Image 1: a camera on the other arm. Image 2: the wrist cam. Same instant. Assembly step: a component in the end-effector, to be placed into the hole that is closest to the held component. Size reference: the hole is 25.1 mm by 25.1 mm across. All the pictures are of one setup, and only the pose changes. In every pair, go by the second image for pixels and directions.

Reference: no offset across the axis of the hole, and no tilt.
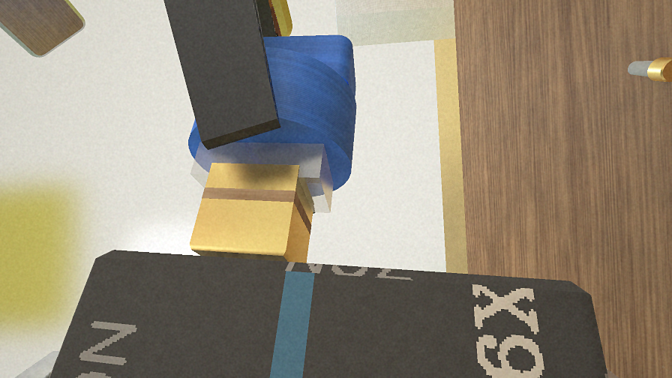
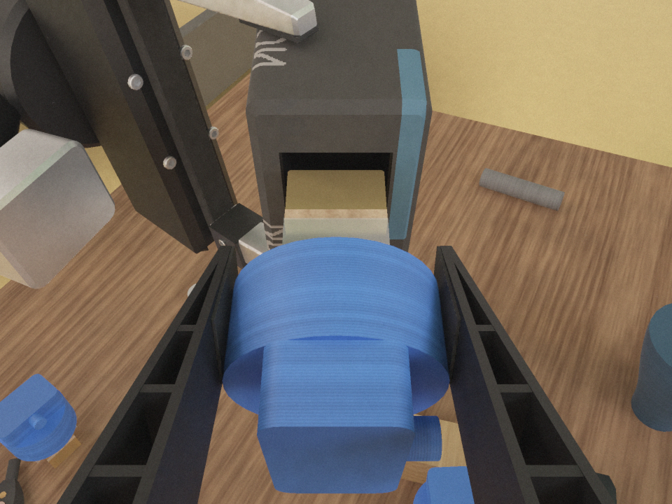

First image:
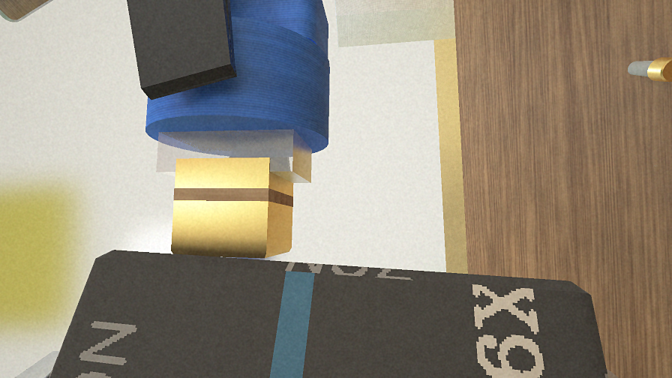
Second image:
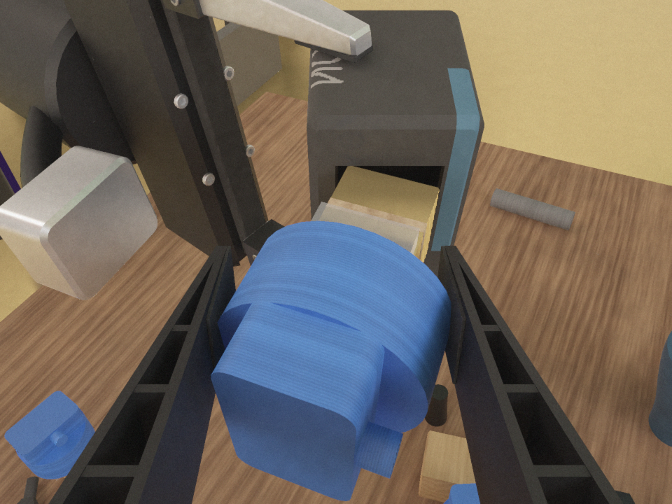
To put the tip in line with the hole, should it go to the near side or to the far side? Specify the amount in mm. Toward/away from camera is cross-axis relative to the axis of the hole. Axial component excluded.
far side, 4.3 mm

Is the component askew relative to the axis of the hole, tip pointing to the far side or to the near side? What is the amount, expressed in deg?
far side, 5°

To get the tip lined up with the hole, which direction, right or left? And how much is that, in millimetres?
left, 0.9 mm

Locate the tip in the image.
(390, 208)

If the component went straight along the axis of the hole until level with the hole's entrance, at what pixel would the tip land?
(389, 191)

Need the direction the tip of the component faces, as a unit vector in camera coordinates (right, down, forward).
[0.35, -0.72, 0.60]

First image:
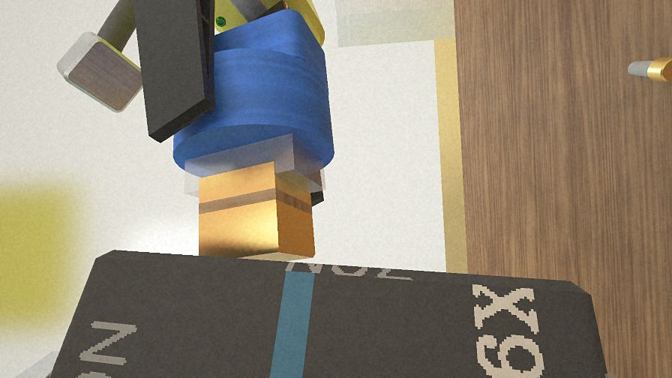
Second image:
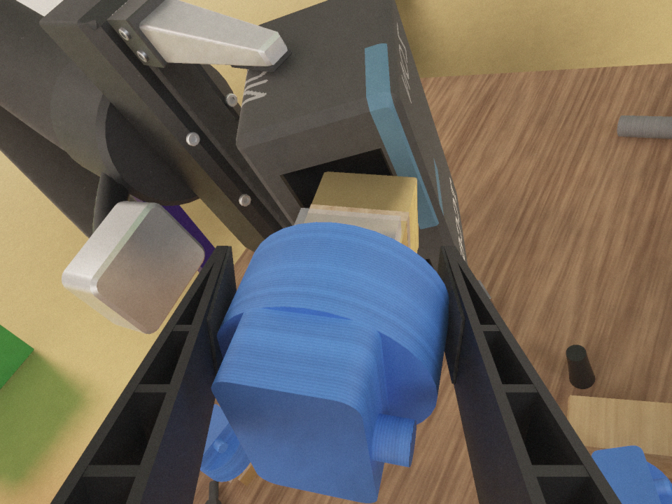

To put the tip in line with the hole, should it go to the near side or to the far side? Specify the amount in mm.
far side, 2.5 mm

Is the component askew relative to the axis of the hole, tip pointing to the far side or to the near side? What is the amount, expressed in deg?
far side, 6°

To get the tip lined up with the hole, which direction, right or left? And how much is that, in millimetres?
left, 6.6 mm

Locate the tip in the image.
(374, 207)

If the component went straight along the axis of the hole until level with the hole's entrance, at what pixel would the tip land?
(373, 189)

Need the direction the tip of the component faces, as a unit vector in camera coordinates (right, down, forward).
[0.24, -0.73, 0.64]
